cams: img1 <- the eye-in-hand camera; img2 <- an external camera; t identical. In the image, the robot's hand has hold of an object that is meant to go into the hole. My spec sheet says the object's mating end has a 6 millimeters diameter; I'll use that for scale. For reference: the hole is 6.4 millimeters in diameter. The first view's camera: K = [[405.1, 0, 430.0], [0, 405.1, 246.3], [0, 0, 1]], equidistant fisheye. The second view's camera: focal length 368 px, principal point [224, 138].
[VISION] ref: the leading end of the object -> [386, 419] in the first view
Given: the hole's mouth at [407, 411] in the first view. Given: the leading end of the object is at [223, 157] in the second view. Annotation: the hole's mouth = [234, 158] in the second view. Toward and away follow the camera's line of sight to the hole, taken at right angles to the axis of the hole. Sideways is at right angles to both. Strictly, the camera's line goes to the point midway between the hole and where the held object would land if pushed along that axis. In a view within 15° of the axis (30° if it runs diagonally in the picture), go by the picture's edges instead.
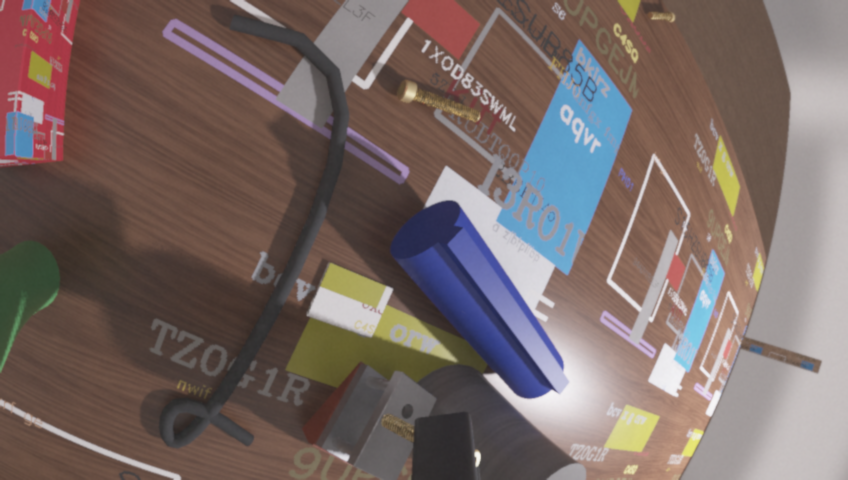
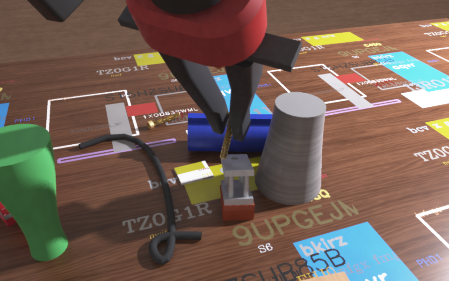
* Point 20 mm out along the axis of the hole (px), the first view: [442, 421]
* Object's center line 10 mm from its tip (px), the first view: [405, 430]
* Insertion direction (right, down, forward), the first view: [-0.69, 0.10, 0.71]
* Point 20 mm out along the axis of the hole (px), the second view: [234, 136]
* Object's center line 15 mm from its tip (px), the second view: [226, 141]
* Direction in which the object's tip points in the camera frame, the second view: [-0.22, 0.92, 0.33]
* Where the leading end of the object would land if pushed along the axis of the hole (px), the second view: [223, 161]
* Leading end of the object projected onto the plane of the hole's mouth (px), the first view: [380, 418]

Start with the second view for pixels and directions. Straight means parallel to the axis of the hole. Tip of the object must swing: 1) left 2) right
2

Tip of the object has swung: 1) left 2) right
1

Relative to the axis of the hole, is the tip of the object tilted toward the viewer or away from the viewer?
Away

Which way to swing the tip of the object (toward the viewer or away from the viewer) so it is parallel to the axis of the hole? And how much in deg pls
5 degrees toward

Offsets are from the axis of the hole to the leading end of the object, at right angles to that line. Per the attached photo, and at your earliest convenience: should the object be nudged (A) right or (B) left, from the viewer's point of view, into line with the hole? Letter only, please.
A

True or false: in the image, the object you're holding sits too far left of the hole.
True

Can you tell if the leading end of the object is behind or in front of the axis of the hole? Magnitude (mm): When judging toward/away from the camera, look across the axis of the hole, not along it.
9.2 mm in front

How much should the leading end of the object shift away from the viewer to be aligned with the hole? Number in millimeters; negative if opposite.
9.2

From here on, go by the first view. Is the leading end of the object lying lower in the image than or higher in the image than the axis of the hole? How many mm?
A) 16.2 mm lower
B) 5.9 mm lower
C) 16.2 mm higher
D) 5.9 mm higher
B

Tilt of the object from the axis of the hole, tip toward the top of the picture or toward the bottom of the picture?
Up

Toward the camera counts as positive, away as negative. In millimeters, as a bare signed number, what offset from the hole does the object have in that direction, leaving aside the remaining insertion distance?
12.3

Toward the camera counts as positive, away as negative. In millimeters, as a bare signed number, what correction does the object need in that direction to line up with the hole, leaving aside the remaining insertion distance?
-12.3
